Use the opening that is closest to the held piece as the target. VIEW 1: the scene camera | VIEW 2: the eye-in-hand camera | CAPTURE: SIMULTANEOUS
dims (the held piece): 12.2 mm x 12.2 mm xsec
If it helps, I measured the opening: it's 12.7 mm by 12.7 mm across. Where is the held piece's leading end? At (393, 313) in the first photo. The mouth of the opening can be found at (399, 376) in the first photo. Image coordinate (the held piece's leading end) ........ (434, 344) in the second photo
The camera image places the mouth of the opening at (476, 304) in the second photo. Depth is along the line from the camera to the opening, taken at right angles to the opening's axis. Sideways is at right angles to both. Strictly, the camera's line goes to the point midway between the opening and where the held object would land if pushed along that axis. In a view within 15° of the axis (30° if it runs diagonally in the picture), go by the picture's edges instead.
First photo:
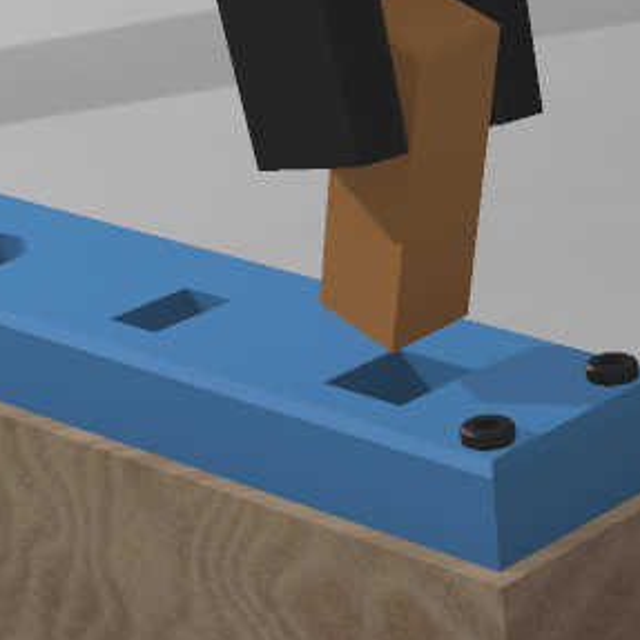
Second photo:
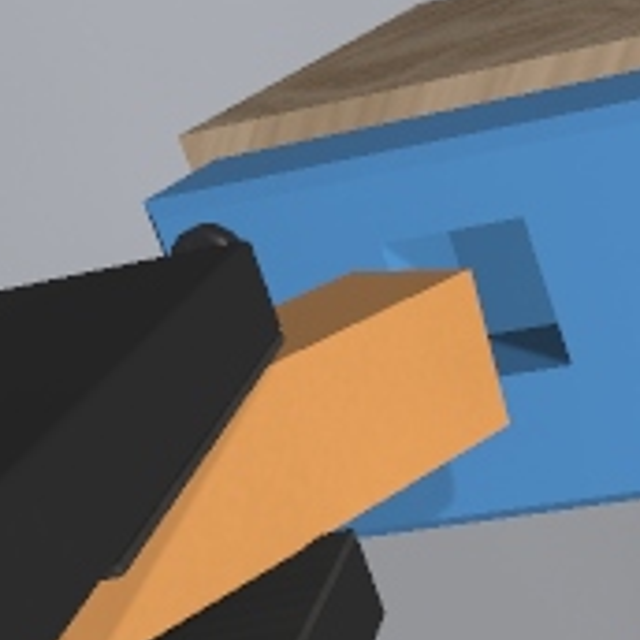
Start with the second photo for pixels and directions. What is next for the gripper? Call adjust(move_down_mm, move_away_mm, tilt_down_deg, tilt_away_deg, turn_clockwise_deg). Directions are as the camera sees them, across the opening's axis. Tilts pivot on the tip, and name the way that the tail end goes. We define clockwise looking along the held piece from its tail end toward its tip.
adjust(0.0, 0.0, 12, -12, -3)
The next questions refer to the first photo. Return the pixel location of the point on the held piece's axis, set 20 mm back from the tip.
(406, 170)
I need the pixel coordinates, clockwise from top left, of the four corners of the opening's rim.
(323, 382), (397, 348), (475, 370), (400, 406)
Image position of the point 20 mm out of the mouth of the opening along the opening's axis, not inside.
(385, 216)
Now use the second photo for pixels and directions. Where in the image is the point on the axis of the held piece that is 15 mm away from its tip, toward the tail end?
(289, 420)
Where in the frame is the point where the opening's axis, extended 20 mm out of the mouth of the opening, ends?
(364, 412)
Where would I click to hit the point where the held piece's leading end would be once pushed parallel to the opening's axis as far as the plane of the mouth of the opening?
(476, 304)
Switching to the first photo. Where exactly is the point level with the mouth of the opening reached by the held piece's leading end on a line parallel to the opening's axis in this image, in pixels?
(399, 376)
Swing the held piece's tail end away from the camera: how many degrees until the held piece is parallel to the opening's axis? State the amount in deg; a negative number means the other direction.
15
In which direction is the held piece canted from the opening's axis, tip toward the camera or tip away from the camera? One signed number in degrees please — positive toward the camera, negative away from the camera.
-15
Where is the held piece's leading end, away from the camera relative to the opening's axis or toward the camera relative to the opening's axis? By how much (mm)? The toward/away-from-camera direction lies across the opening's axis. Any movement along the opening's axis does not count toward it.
0 mm
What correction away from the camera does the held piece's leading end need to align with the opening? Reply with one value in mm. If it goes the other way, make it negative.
0
